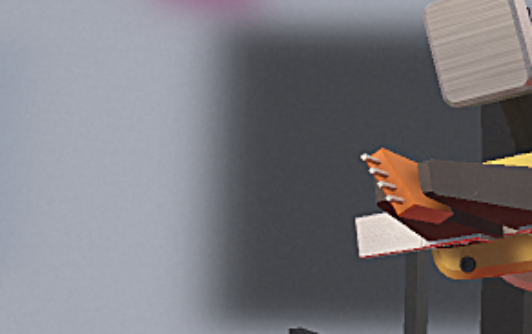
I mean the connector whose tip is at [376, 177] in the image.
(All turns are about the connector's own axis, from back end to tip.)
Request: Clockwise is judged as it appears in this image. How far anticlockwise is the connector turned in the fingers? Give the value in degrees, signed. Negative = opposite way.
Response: +24
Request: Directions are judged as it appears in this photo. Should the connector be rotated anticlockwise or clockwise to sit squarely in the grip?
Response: Clockwise
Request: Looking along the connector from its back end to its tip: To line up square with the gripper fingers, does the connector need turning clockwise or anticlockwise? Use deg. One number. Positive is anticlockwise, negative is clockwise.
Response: +24
